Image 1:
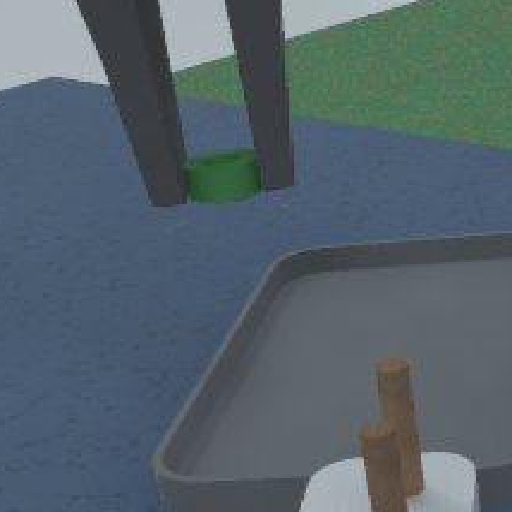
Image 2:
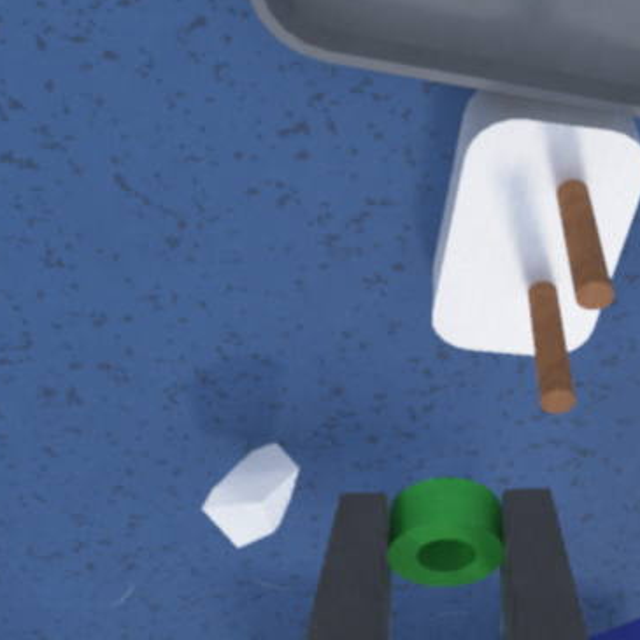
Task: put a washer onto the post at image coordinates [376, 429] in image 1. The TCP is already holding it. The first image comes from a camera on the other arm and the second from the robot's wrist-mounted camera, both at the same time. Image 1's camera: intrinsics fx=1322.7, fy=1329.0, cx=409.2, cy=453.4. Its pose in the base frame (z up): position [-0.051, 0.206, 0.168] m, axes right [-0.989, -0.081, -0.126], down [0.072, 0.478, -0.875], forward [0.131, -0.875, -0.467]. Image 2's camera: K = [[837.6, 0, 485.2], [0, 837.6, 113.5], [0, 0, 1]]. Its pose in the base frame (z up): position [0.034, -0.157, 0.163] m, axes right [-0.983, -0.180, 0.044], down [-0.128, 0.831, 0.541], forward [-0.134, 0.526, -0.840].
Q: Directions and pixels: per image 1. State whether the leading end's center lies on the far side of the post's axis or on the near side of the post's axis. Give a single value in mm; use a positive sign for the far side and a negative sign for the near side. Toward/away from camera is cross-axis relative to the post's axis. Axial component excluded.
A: +32.5
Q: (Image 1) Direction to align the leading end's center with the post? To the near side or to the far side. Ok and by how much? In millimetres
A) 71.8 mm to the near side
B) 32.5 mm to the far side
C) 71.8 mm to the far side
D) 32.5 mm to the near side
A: D
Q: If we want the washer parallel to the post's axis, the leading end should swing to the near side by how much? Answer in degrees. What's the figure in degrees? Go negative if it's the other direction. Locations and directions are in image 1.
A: 0
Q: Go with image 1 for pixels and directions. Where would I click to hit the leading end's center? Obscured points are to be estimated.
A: [228, 191]
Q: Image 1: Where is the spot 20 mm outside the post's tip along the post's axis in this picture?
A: [362, 334]
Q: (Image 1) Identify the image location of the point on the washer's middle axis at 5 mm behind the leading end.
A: [223, 167]
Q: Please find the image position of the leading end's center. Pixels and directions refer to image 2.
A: [445, 509]
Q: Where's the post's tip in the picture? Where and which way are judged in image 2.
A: [557, 401]
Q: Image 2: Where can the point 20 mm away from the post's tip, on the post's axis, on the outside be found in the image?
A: [570, 492]
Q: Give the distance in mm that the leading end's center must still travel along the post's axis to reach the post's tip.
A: 42.0 mm
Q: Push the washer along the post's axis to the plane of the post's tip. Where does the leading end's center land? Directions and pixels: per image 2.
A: [444, 292]
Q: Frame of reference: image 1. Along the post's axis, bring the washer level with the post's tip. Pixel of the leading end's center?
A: [265, 380]
